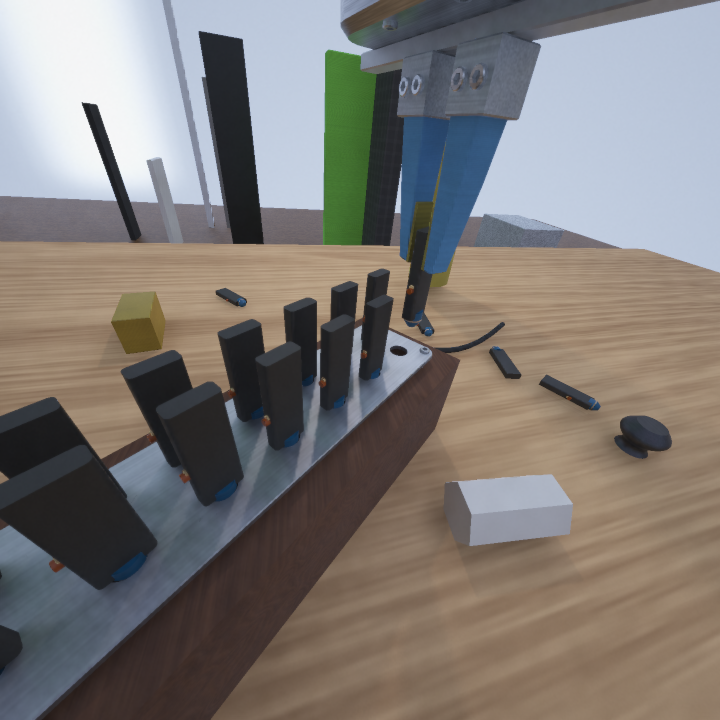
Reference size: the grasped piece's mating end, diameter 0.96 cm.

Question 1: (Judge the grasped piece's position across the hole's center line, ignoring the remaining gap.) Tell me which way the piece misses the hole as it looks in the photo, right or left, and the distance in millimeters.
Right, 3.8 millimeters
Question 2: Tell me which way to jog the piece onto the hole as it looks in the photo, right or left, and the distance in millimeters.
Left, 3.8 millimeters
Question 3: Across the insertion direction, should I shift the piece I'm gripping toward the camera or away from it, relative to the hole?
I should shift it away from the camera.
